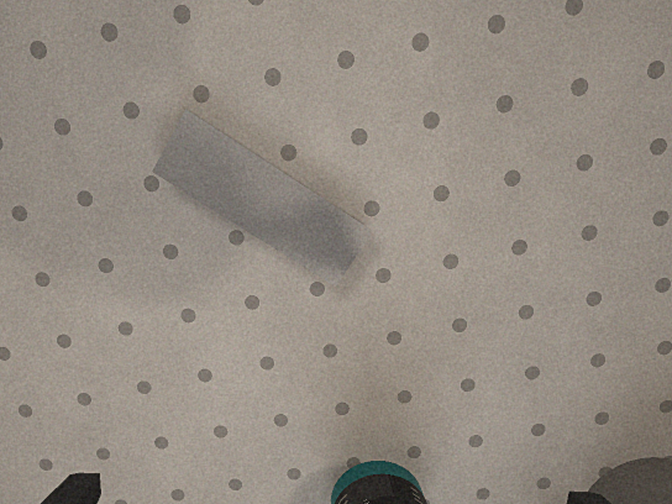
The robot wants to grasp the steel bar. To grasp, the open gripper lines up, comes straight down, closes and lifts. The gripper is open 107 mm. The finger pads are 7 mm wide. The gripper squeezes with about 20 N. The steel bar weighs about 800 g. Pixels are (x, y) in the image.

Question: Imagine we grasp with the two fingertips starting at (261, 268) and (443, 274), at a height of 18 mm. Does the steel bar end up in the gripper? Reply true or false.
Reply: false
